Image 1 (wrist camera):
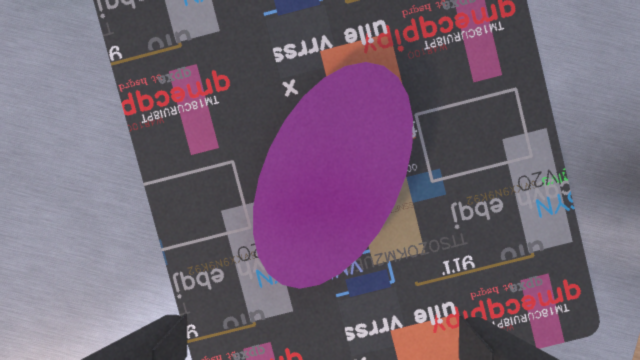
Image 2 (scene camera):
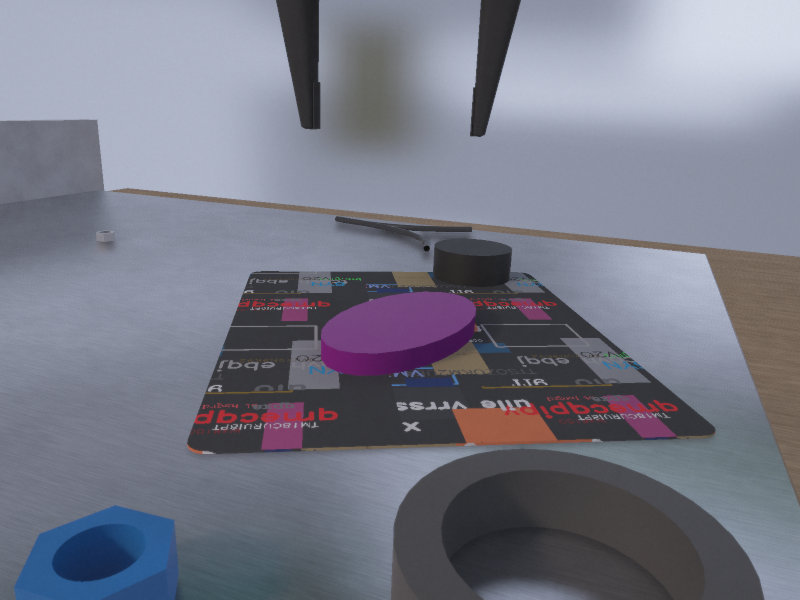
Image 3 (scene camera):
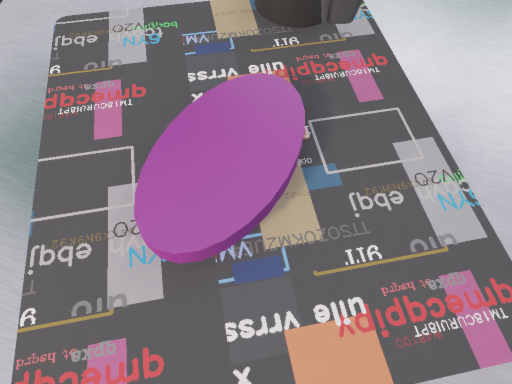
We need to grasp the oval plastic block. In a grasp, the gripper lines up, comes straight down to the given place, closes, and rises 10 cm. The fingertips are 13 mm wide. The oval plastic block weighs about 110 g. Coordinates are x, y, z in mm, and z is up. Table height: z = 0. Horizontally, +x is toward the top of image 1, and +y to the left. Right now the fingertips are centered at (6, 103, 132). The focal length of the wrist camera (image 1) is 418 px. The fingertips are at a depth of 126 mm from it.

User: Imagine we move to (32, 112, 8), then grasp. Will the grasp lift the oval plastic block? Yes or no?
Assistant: No
